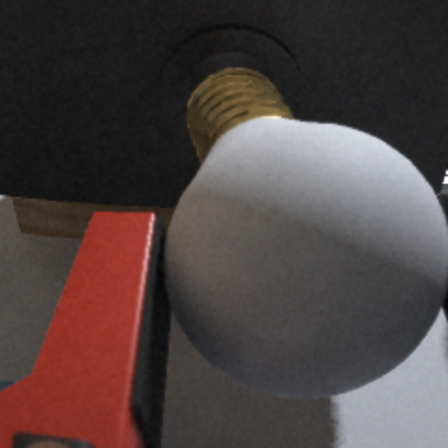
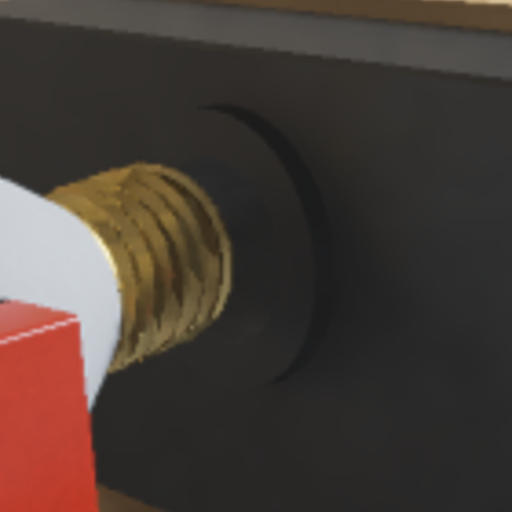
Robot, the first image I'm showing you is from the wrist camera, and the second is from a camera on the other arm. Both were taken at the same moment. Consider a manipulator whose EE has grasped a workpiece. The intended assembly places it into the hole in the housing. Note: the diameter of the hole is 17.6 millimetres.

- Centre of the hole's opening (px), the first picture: [231, 94]
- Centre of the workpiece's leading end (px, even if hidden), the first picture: [231, 106]
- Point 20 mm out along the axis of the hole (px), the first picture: [232, 158]
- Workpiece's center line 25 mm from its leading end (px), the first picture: [275, 197]
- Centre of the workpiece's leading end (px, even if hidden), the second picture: [164, 250]
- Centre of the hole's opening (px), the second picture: [217, 250]
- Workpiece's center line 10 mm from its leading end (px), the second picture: [94, 276]
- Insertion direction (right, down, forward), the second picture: [0.77, -0.21, 0.60]
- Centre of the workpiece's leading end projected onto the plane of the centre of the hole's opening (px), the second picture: [216, 238]
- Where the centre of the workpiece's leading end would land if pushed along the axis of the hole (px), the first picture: [231, 89]
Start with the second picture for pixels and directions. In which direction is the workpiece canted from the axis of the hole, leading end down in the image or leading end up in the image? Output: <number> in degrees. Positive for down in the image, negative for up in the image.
-5
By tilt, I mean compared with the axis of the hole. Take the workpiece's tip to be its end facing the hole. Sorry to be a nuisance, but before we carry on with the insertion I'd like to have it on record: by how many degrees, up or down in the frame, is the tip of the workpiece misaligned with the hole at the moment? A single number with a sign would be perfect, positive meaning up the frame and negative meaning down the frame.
+5°
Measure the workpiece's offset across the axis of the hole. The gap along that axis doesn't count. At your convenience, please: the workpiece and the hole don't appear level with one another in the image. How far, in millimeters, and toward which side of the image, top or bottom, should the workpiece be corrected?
Toward the bottom, 1.1 mm
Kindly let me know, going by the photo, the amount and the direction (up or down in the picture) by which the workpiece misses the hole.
Up, 1.1 mm
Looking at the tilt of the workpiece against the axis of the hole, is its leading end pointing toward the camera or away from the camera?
Away
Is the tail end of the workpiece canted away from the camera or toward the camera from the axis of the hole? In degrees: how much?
13° toward
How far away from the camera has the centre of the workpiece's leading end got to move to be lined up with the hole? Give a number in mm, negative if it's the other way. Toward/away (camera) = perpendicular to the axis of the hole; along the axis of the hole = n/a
+0.3
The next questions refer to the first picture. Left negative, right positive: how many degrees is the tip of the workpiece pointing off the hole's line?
-14°
